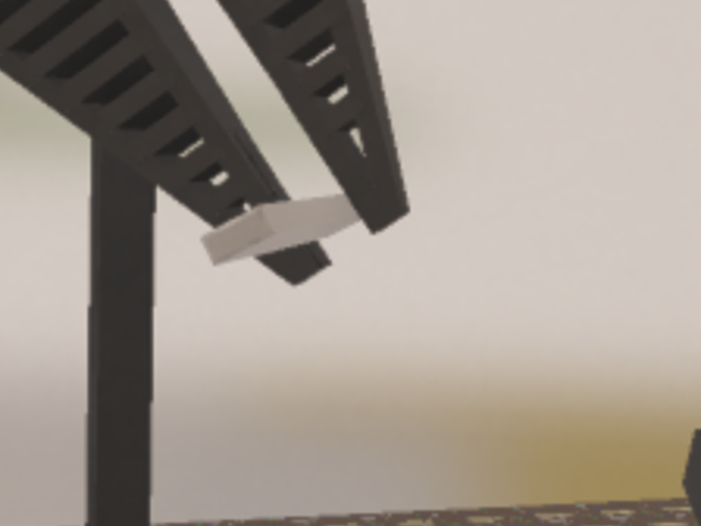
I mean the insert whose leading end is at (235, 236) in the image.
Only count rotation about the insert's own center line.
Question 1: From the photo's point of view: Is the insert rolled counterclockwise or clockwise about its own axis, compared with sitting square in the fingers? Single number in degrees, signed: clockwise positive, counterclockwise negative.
6
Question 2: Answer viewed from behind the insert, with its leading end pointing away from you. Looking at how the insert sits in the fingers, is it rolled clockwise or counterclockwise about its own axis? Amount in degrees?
counterclockwise, 6 deg
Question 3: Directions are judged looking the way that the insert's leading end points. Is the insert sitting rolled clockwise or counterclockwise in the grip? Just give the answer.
counterclockwise
